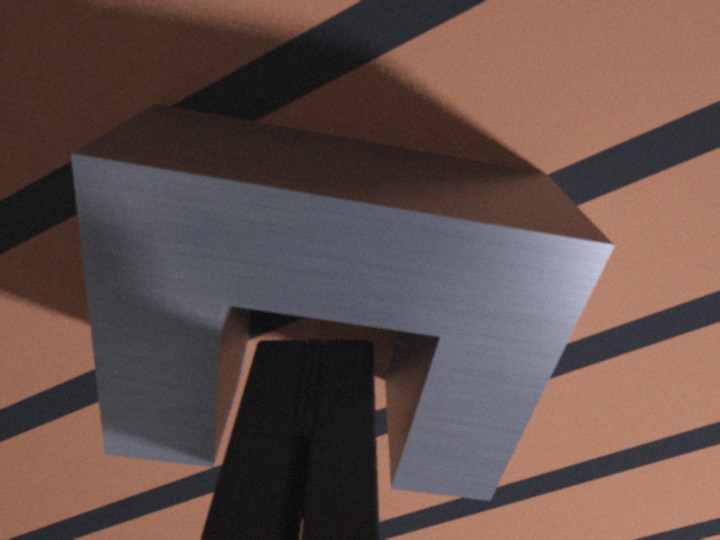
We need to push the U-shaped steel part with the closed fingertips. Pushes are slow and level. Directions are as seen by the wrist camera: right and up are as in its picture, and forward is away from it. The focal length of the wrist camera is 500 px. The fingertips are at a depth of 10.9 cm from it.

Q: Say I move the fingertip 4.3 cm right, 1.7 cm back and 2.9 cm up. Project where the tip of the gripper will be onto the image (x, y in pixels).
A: [541, 244]

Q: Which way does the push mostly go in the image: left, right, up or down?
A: right

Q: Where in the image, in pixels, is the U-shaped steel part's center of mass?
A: [333, 292]

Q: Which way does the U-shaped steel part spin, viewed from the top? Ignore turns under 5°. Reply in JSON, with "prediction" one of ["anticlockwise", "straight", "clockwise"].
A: {"prediction": "anticlockwise"}
